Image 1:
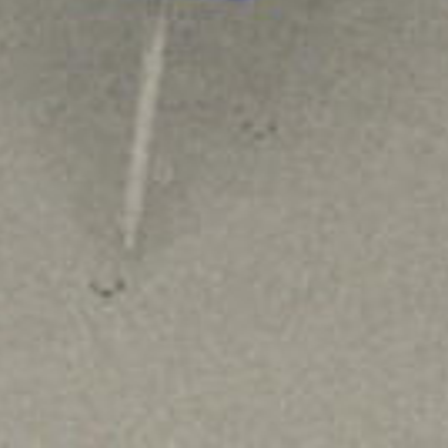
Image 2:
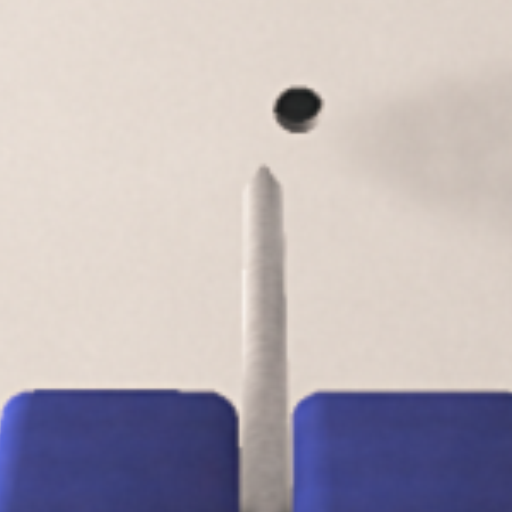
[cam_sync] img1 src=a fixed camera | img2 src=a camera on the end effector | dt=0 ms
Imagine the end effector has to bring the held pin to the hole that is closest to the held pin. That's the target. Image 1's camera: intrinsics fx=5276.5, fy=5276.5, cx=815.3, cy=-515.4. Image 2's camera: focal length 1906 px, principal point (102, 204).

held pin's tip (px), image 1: (127, 251)
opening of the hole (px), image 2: (298, 110)
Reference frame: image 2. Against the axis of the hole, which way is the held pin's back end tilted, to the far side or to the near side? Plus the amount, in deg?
far side, 4°
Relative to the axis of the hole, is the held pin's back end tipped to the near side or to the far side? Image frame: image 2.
far side
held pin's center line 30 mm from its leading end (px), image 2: (265, 459)
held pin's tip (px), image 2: (263, 167)
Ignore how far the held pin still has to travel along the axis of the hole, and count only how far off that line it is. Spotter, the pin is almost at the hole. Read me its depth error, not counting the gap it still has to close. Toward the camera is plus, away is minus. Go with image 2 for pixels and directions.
-1.6 mm
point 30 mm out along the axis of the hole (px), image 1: (120, 9)
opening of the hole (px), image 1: (106, 285)
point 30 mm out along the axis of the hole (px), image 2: (308, 336)
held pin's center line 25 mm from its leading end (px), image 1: (158, 19)
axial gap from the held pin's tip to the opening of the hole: 5.3 mm
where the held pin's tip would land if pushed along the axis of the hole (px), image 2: (263, 134)
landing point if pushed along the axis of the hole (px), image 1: (124, 299)
